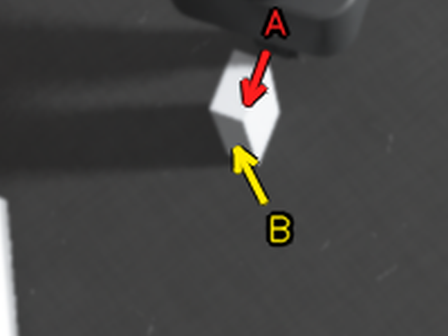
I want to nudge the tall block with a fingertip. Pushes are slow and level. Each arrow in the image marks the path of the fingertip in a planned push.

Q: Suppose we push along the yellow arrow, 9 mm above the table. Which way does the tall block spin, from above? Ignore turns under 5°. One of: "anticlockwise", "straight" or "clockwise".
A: clockwise
